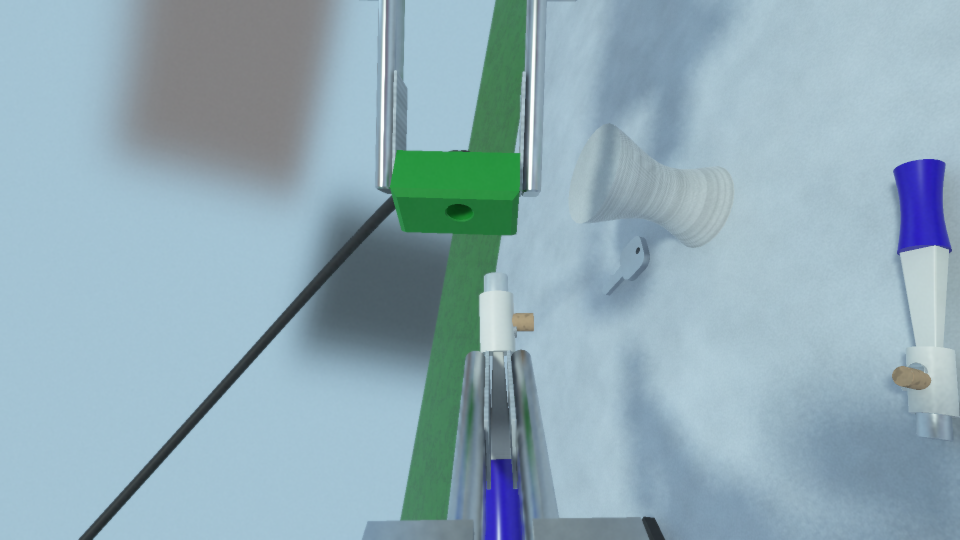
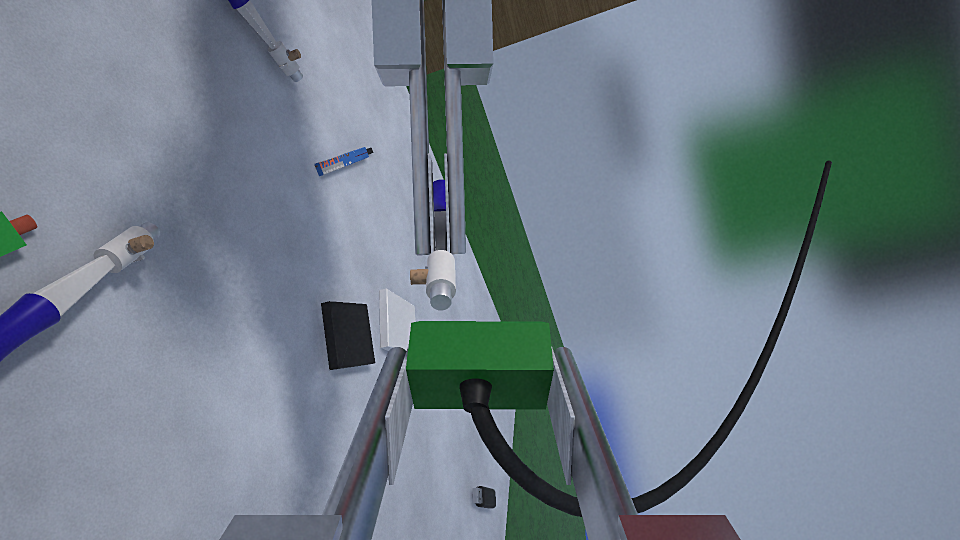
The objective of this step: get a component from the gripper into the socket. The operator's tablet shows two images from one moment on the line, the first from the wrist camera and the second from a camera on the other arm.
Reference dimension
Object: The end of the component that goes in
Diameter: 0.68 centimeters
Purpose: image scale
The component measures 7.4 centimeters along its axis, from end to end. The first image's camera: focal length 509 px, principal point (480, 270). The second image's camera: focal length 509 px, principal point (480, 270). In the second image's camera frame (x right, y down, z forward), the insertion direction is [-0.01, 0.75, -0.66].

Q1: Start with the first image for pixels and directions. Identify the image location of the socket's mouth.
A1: (459, 213)
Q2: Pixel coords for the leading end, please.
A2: (495, 275)
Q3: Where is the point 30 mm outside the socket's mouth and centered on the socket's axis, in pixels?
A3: (450, 304)
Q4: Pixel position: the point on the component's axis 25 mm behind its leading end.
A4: (498, 363)
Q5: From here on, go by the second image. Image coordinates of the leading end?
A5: (440, 302)
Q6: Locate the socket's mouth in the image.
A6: (476, 335)
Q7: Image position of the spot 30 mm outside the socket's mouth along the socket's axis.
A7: (477, 256)
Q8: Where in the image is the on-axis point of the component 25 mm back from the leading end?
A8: (441, 256)
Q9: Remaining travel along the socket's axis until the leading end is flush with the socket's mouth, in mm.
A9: 17 mm
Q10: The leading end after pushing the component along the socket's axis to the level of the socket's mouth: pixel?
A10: (437, 348)
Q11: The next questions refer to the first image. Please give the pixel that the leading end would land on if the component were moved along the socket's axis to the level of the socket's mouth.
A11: (497, 227)
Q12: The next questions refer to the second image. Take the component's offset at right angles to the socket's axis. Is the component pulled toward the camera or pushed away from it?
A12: pushed
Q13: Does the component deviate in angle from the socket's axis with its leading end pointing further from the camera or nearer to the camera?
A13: nearer
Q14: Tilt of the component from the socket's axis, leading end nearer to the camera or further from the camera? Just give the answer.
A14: nearer
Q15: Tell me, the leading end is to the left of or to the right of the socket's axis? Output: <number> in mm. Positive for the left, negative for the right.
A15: 11
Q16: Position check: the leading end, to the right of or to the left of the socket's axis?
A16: left
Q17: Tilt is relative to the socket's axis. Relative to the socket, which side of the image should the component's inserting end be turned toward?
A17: Left
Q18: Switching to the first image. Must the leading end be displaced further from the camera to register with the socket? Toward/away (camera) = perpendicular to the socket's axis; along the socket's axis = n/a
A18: no
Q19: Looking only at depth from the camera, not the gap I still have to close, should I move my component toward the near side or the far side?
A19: Toward the near side.
